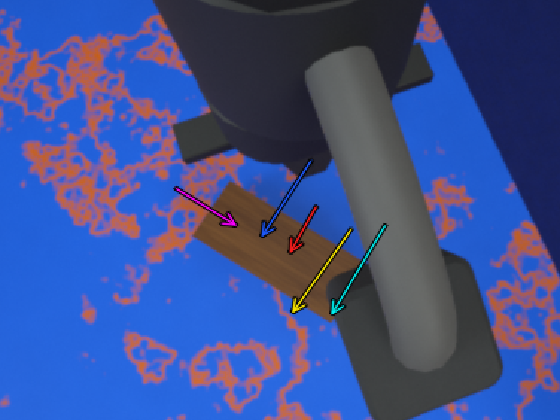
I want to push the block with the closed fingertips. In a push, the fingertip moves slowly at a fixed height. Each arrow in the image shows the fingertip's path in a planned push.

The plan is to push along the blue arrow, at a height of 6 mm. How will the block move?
It slides, and turns counterclockwise by about 25° (seen from above).
